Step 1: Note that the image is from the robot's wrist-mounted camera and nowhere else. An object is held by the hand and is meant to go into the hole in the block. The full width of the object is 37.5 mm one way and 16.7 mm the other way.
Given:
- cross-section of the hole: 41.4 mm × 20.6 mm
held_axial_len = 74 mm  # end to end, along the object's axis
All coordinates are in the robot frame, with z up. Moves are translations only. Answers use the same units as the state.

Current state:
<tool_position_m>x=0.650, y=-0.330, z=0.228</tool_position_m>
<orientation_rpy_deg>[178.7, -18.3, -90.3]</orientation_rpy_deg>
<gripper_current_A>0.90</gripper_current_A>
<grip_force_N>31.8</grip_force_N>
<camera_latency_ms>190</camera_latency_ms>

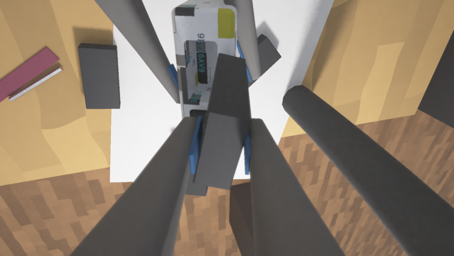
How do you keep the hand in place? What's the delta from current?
x=0.000, y=0.000, z=0.000
